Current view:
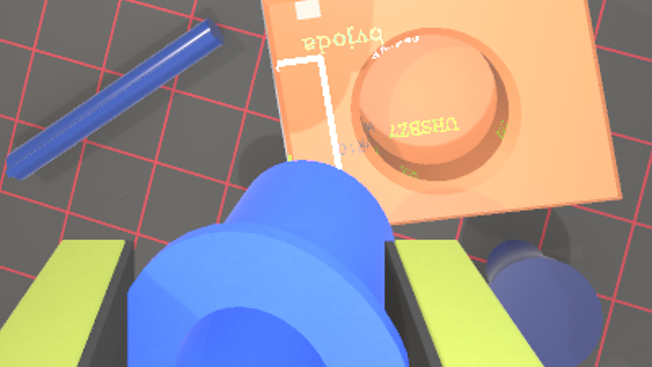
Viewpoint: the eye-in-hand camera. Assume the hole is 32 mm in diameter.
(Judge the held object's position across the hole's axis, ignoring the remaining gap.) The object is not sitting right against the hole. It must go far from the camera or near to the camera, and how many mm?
Near to the camera, by 3.5 mm.

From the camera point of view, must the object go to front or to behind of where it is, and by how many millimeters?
To front, 3.5 mm

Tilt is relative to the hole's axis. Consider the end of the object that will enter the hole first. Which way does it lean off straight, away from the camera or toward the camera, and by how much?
Away from the camera, 3.7°

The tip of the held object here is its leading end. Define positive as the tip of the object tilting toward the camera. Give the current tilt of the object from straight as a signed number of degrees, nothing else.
-3.7

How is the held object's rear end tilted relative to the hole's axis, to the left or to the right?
left

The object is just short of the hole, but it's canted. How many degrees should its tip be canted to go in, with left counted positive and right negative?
+11.1°

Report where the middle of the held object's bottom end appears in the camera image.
(312, 243)

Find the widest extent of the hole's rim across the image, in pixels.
153 px

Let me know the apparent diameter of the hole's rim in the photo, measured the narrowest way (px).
146 px

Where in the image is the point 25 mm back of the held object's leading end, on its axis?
(269, 354)

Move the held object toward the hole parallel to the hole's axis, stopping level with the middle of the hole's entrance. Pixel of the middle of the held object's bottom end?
(313, 153)

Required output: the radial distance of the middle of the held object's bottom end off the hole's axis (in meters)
0.0280 m
